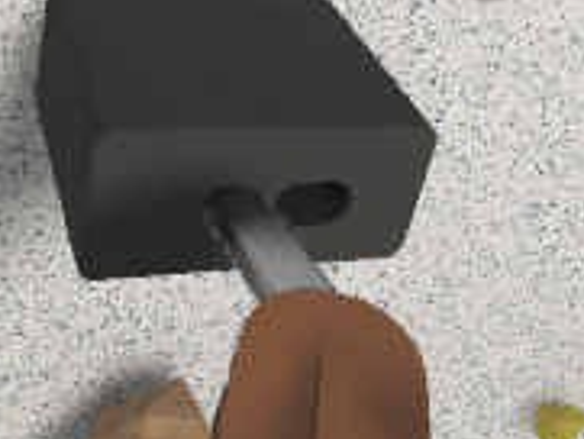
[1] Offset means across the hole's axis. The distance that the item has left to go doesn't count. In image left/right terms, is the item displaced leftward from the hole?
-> Yes
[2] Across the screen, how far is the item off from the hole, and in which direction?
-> 11 mm to the left
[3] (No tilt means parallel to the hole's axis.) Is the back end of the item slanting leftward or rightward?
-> It slants rightward.
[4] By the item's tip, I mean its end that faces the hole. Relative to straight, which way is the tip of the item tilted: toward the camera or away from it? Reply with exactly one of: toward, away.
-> away
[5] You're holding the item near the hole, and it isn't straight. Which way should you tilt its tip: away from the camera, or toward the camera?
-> toward
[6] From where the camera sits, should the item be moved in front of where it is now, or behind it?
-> behind
